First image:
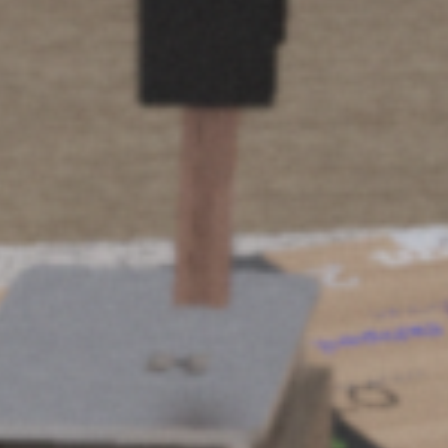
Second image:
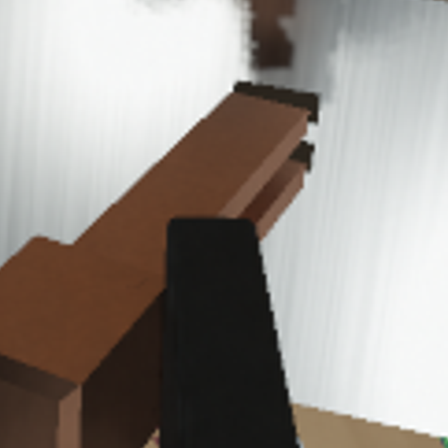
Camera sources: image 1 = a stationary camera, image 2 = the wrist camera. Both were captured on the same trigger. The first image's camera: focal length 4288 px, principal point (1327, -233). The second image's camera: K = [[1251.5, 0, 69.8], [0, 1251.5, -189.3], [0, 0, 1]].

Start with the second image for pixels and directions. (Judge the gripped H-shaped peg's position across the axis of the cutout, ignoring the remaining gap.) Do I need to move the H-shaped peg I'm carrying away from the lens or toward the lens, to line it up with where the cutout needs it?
I need to move it away from the lens.
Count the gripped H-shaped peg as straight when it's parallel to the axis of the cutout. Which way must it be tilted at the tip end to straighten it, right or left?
left
